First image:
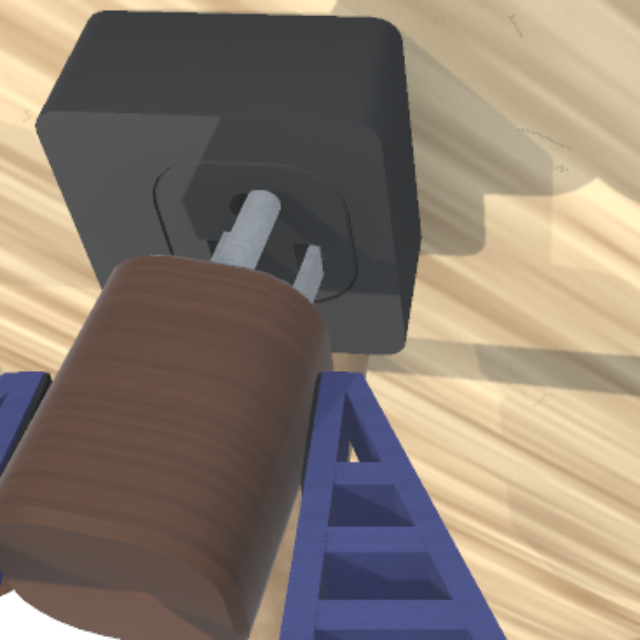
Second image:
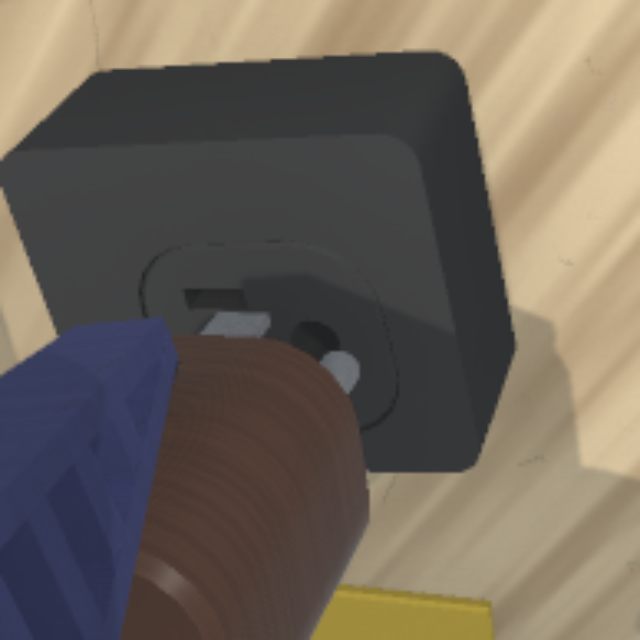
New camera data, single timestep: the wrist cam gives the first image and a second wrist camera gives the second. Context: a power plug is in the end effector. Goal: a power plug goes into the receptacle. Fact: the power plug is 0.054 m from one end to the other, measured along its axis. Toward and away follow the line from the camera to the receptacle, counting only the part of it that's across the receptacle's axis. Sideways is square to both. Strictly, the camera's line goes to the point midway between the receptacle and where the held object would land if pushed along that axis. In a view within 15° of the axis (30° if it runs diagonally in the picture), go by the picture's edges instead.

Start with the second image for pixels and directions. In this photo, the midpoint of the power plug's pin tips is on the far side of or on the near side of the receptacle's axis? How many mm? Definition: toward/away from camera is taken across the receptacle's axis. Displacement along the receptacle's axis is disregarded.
Far side, 0.3 mm
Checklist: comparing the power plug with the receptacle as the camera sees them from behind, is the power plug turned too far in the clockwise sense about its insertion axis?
Yes
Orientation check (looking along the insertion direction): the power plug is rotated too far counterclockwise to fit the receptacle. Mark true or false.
False
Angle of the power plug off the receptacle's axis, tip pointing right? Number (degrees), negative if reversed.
4
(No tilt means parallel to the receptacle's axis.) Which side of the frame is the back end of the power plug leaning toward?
Left
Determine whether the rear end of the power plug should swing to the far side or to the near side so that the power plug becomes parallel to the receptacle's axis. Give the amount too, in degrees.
Far side, 5°
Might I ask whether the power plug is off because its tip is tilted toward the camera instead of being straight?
No
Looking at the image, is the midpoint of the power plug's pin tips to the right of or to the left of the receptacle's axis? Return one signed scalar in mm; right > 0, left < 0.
4.0
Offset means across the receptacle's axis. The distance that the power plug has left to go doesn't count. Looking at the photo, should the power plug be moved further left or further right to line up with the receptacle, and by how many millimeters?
Further left, 4.0 mm
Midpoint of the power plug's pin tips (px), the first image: [270, 227]
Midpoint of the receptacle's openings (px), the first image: [257, 236]
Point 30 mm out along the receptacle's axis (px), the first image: [206, 415]
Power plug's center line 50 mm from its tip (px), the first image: [127, 558]
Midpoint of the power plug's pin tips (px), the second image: [295, 365]
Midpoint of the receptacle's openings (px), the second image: [268, 342]
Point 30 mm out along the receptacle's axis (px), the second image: [166, 516]
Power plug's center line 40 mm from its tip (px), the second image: [143, 579]
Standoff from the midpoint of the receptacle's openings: 1.0 mm
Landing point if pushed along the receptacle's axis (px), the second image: [297, 360]
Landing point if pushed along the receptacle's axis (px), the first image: [272, 222]
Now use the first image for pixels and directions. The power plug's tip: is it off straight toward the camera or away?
Toward, by 2°.
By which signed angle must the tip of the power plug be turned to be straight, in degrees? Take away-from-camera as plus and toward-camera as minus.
+2°
